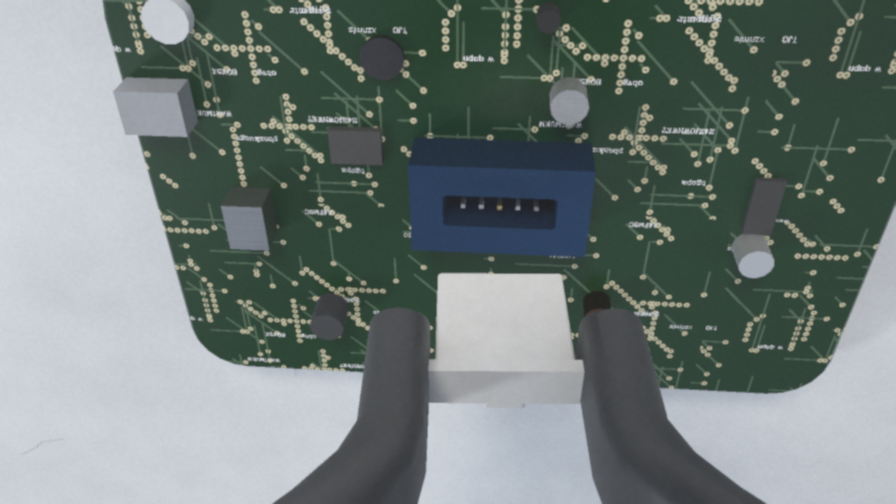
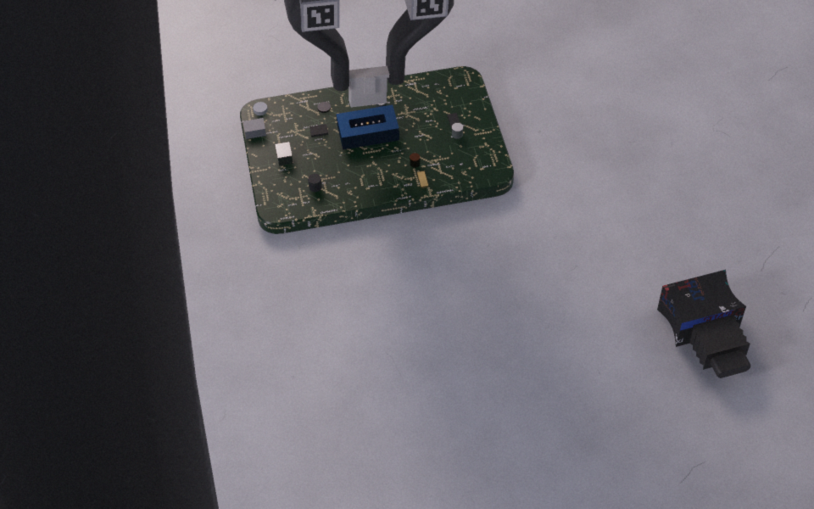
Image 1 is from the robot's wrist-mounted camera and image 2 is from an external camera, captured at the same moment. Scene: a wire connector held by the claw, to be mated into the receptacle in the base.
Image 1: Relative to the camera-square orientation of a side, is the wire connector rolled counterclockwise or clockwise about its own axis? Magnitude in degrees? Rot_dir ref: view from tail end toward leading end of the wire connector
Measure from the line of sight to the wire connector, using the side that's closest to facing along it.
clockwise, 5 degrees

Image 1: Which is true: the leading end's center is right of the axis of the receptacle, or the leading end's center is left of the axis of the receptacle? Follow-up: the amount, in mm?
right, 0.5 mm

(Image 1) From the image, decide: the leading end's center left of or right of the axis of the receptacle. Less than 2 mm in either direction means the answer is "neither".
neither

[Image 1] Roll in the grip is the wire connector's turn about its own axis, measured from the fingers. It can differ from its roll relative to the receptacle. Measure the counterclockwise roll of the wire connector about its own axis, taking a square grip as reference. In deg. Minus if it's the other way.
0

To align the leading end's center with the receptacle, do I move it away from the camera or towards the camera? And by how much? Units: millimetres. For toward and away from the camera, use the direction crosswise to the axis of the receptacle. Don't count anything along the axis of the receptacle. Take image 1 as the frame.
towards, 2.3 mm

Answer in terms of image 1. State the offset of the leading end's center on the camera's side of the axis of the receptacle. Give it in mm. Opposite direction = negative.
-2.3

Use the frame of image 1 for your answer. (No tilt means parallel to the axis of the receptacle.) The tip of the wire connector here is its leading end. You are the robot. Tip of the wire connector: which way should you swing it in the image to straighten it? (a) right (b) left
a

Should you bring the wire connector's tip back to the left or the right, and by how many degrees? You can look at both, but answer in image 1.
The right, 4°

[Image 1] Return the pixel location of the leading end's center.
(499, 286)

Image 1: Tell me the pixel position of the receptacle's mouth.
(499, 212)

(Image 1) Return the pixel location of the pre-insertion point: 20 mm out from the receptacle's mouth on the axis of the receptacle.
(495, 292)

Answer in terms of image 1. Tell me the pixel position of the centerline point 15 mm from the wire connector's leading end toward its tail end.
(503, 359)

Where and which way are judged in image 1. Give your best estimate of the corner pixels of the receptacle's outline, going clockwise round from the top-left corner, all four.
(442, 195), (558, 199), (555, 229), (442, 225)

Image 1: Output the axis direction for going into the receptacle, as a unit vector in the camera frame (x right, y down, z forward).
[0.08, -0.61, 0.79]

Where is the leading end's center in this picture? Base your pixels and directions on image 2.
(367, 101)

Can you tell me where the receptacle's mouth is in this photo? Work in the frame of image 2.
(367, 121)

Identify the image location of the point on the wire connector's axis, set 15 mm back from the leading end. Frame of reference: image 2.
(368, 79)

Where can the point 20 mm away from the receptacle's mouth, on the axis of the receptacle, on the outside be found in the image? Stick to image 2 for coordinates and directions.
(365, 92)

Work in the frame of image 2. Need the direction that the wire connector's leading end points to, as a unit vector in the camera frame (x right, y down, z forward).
[-0.04, 0.62, 0.78]

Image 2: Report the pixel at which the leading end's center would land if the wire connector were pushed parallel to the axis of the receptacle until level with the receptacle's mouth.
(369, 124)

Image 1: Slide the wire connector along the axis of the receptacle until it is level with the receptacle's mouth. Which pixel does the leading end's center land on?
(501, 224)

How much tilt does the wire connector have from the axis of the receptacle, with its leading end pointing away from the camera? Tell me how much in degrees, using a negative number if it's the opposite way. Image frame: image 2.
0

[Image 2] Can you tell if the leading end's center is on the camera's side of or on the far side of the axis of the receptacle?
camera's side

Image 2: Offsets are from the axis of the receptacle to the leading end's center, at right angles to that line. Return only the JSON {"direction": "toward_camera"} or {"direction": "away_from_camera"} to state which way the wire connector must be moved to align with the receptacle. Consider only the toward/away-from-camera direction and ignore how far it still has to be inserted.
{"direction": "away_from_camera"}
